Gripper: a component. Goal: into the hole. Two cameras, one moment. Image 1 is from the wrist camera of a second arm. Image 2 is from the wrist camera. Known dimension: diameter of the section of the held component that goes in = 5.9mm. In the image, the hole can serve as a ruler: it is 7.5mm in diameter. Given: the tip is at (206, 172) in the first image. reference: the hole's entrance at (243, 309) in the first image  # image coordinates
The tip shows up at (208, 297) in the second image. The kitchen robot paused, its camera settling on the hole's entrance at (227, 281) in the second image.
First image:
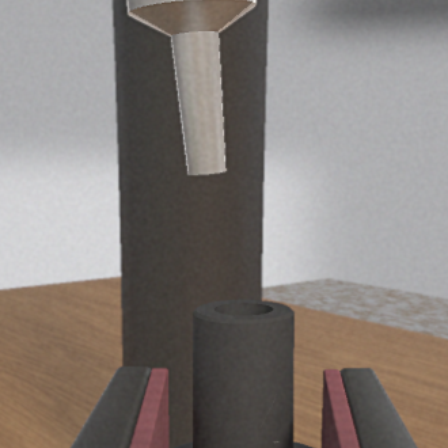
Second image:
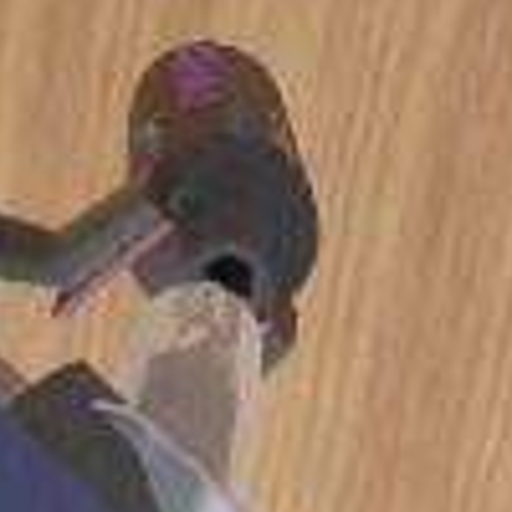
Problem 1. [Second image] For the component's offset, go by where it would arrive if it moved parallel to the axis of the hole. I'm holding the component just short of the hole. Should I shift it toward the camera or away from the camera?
I should shift it away from the camera.

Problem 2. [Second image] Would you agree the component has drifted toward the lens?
Yes

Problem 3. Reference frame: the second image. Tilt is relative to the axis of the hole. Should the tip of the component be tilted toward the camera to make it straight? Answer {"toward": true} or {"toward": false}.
{"toward": true}

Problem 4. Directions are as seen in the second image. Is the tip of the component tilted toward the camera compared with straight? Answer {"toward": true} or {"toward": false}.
{"toward": false}

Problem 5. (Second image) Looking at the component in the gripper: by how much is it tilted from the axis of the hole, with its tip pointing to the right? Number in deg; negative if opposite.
5

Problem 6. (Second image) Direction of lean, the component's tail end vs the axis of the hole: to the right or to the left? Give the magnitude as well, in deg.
5° left
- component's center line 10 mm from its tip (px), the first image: (199, 92)
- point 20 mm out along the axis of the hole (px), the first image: (244, 149)
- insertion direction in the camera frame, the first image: [0.00, 1.00, 0.03]
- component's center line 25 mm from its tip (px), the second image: (194, 358)
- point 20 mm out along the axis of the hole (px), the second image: (234, 328)
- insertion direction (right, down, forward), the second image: [-0.08, -0.37, 0.93]
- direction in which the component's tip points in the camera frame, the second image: [0.02, -0.34, 0.94]
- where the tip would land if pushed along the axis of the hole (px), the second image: (205, 258)
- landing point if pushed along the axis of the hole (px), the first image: (206, 309)

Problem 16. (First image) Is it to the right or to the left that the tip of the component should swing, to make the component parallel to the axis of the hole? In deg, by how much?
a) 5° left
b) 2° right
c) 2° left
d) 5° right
a

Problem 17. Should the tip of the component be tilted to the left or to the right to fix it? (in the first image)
The tip should be tilted to the left.
